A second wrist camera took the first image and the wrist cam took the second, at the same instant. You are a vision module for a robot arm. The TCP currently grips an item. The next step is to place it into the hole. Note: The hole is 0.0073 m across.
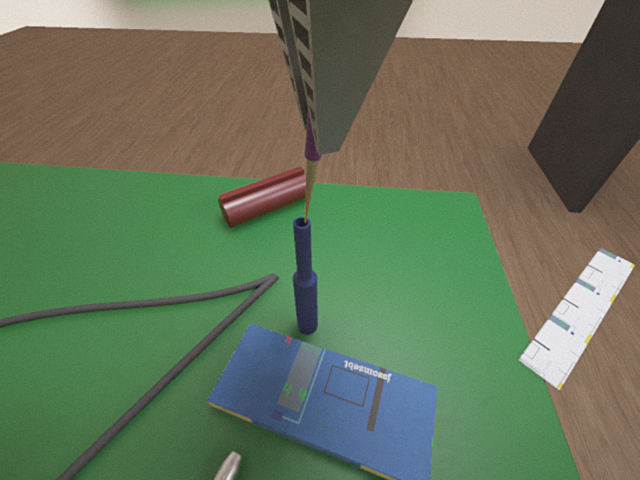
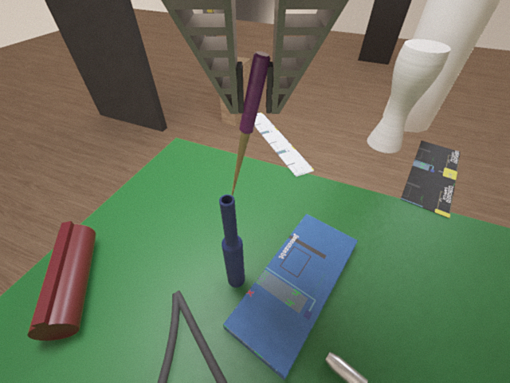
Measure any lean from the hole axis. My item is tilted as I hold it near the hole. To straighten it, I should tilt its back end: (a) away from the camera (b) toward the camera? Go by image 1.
a

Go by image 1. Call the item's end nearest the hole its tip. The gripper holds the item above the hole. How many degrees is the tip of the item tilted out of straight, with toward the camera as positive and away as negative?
-11°

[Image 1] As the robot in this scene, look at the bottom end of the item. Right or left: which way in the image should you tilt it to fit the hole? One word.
right

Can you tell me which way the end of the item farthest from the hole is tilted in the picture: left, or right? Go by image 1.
Right

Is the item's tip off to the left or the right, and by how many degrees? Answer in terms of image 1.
The left, 5°

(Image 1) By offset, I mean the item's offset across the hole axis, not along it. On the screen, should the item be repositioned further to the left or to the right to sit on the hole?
It should be repositioned further to the left.

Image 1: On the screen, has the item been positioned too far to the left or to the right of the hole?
It has been positioned too far to the right.

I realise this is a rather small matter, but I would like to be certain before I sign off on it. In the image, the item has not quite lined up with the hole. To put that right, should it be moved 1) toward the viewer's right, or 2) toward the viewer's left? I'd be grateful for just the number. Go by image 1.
2

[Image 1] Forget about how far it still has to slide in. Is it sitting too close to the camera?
Yes
